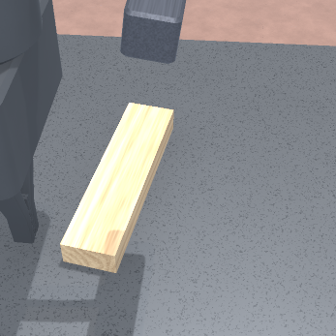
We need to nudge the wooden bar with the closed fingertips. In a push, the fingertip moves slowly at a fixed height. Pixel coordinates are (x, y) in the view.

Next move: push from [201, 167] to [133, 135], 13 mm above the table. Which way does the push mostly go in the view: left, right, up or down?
left

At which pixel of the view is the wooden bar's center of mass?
[123, 178]

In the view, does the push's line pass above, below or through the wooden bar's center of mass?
Above it

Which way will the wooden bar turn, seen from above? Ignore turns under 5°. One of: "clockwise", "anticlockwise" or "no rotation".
anticlockwise
